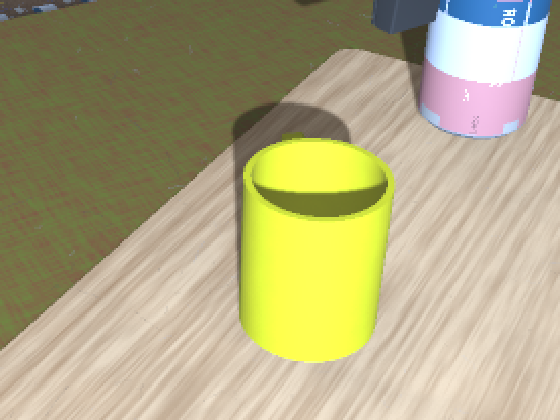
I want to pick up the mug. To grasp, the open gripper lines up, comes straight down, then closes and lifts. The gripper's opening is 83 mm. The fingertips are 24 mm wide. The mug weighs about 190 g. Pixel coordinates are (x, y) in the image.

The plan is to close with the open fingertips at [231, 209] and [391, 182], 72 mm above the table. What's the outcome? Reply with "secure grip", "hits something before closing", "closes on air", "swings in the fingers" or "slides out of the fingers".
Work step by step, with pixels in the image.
Way in: clear.
The fingers overlap it by 14 mm from their tips.
Width at the pads: 71 mm
Once gripped, the pads press on it head-on.
Weight: about 190 g
Center of mass: [309, 250], 3 mm horizontally from the middle of where it's gripped
The pads can hold that.
Answer: secure grip
